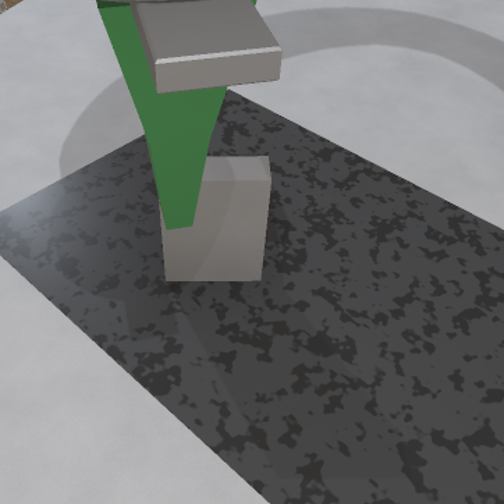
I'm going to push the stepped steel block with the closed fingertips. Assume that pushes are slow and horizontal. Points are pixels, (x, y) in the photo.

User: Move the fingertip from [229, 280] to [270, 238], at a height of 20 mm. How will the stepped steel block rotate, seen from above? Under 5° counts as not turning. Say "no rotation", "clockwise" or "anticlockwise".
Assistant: anticlockwise
